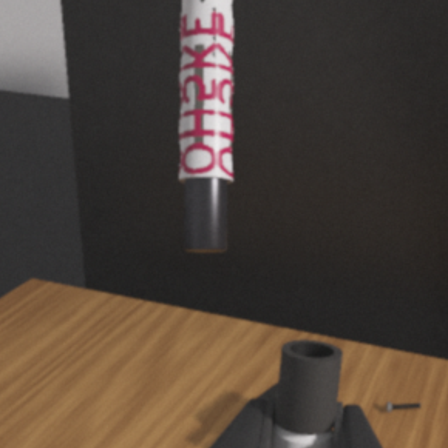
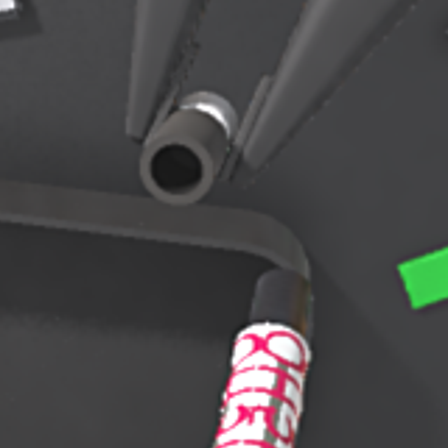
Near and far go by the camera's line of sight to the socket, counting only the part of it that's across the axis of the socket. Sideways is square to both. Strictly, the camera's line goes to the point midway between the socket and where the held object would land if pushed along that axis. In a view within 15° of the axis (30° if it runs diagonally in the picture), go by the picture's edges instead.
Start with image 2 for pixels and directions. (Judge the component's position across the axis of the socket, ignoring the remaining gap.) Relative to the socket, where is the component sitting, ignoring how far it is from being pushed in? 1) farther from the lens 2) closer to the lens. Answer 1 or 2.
1

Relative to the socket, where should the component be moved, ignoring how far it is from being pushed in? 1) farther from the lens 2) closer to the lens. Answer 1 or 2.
2

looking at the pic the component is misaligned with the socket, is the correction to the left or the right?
to the left

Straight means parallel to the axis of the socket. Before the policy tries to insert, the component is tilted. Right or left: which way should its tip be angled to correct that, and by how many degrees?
Right, 6.8 degrees

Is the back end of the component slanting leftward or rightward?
It slants rightward.

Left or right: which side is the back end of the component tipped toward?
Right

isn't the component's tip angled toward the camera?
yes

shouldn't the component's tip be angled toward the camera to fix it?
no
